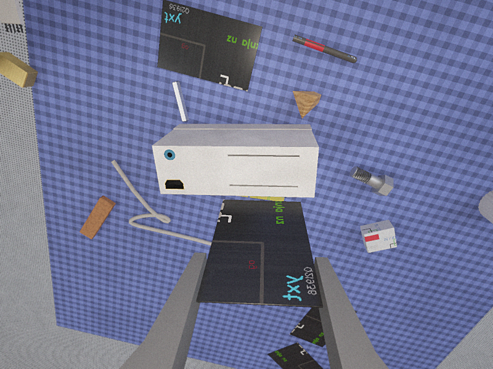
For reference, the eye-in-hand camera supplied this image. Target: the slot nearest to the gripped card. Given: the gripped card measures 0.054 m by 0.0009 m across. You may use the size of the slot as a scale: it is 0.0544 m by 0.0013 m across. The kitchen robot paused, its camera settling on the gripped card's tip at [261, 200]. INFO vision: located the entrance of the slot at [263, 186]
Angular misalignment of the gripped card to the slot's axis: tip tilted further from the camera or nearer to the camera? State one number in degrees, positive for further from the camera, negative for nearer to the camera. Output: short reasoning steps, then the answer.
If it were straight, the gripped card would be seen about 29° from end-on
It's seen about 31° from end-on
Its back end leans 31 - 29 = 2° further from the camera, so its tip points nearer to the camera
Answer: -2

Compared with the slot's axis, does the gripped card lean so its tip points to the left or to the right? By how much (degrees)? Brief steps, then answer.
Tip at [261, 200]
50 mm back along its center line: [260, 248]
If it were straight, that would be at [257, 245]
The difference has a component of 3.7 px to the right
At about 1.86 px/mm, that's 3.7 / 1.86 = 2.0 mm
Its back end leans asin(2.0 / 50) = 2° that way, so its tip points to the left
Answer: 2 degrees left
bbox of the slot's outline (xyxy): [230, 184, 296, 187]
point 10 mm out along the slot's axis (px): [262, 192]
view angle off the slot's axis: 26 degrees
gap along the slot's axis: 28.7 mm
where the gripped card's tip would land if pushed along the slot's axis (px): [263, 183]
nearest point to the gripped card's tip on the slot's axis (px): [261, 204]
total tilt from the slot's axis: 3 degrees
